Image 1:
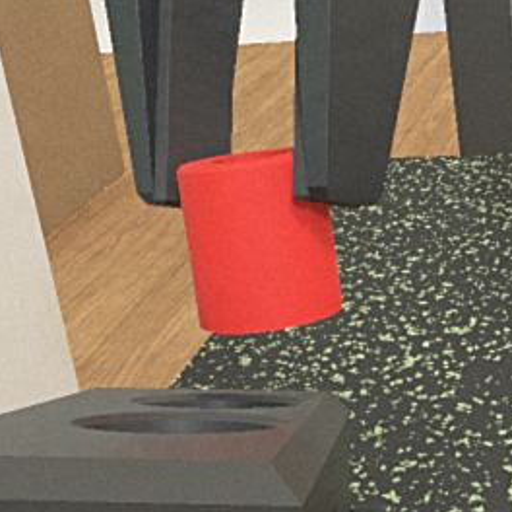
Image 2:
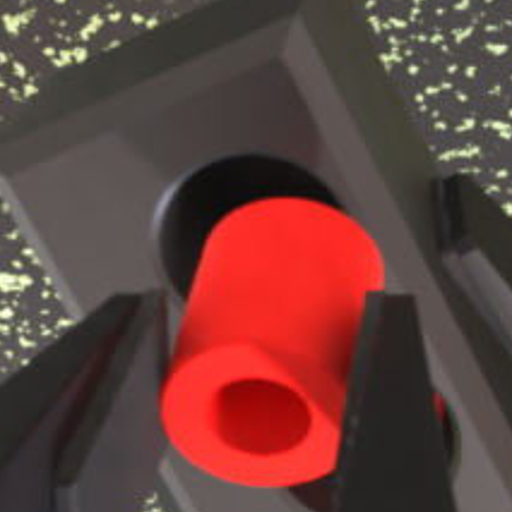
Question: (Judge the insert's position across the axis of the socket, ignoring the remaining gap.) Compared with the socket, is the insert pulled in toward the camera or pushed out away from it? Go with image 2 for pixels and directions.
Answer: Pulled in
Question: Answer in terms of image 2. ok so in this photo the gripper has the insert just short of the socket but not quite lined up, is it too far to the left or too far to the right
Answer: too far to the right
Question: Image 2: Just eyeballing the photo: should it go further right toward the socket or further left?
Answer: It should go further left.
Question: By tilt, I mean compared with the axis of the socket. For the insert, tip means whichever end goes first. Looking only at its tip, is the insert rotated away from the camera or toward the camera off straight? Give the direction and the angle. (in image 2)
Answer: Toward the camera, 14°
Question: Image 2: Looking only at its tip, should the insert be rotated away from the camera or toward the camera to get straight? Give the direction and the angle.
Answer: Away from the camera, 14°
